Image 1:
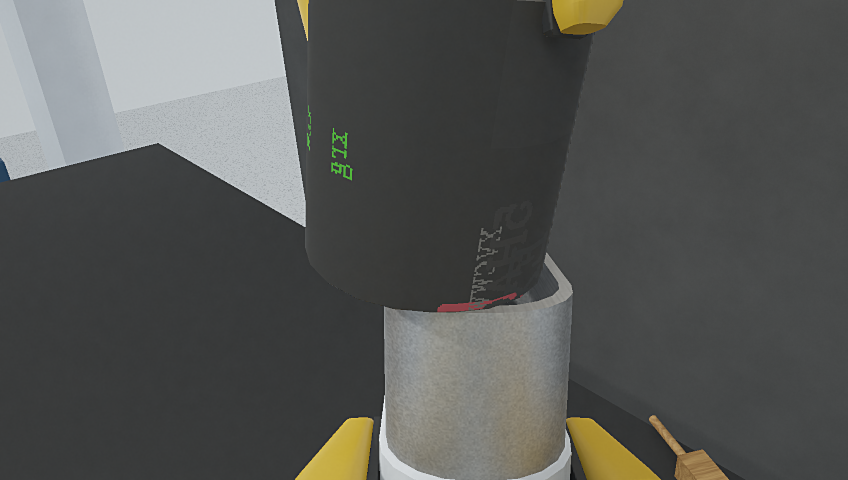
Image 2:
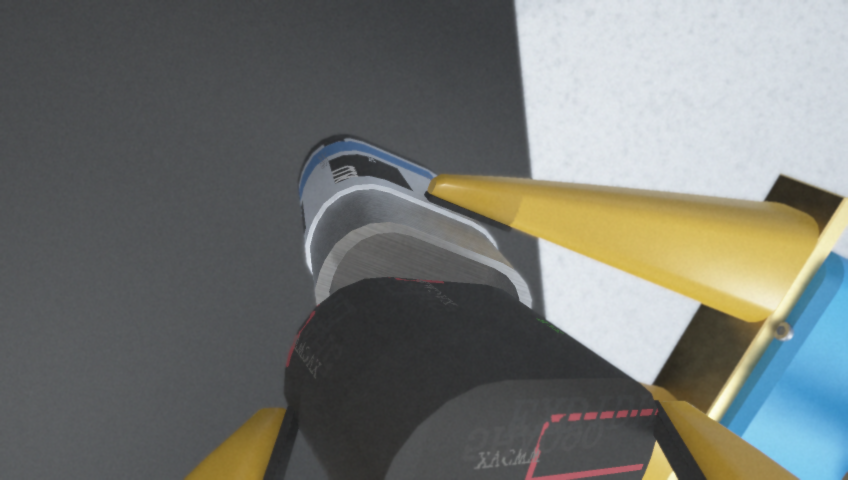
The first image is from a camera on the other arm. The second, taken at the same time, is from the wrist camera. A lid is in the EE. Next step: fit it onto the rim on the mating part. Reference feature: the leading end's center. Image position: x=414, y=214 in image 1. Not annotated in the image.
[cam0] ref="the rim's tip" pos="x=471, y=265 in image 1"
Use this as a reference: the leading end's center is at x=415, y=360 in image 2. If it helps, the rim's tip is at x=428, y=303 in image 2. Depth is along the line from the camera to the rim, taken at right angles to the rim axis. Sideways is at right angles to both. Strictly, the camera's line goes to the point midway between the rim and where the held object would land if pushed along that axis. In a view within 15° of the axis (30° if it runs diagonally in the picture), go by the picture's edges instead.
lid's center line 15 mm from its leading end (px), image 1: x=425, y=112
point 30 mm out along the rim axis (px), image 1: x=475, y=48
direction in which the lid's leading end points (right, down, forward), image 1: [-0.10, 0.87, 0.48]
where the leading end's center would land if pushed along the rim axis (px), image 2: x=407, y=340
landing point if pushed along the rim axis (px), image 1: x=415, y=264
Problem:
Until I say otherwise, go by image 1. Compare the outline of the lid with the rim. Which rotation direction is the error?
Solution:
Counterclockwise
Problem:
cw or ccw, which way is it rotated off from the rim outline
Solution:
ccw
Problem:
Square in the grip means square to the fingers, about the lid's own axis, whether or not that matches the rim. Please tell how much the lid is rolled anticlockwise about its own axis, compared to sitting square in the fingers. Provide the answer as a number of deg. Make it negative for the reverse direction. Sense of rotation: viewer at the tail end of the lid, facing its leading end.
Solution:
-18.2
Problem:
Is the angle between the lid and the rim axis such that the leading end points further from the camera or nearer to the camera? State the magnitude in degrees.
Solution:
16.0 degrees further
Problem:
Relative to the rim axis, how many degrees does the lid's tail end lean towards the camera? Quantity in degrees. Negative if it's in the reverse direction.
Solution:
16.0
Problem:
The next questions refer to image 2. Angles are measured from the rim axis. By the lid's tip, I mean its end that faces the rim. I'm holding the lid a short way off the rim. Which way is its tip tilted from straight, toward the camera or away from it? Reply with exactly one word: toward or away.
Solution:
toward
